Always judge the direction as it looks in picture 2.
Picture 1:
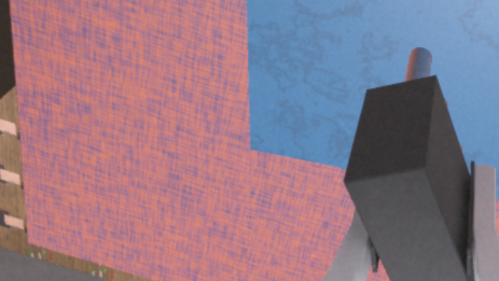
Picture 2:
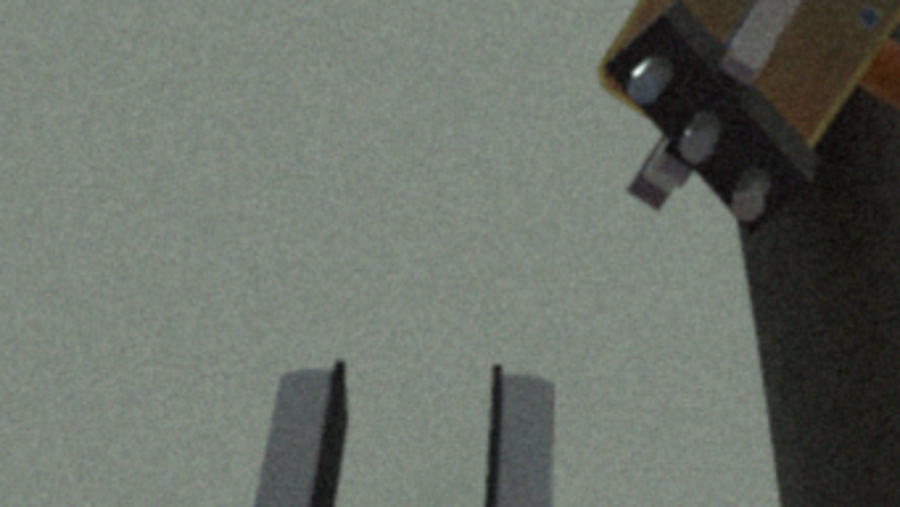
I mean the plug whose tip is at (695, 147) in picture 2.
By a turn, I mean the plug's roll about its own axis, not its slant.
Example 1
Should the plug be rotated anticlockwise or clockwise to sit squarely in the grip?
Anticlockwise
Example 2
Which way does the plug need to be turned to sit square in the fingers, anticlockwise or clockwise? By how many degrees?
Anticlockwise, 16°
